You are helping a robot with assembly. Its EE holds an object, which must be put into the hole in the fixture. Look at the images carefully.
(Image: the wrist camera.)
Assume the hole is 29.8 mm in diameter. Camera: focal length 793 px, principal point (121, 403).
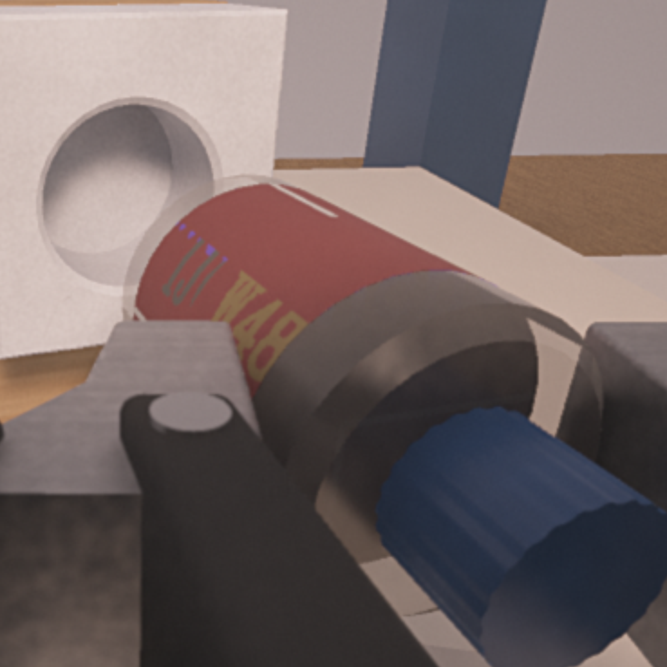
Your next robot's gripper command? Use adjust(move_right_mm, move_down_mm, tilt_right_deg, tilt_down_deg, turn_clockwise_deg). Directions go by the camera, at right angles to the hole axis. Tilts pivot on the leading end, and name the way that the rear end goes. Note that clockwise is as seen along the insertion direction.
adjust(0.3, -1.5, 3, 1, 0)
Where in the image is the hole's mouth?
(133, 202)
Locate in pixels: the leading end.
(227, 287)
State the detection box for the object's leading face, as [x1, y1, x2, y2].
[134, 188, 317, 376]
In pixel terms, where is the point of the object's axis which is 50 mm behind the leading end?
(495, 521)
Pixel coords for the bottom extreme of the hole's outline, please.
(132, 288)
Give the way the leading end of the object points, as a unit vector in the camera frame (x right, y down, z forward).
[-0.27, -0.46, 0.85]
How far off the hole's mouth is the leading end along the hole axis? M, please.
0.0366 m
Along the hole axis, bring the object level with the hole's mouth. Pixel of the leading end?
(131, 211)
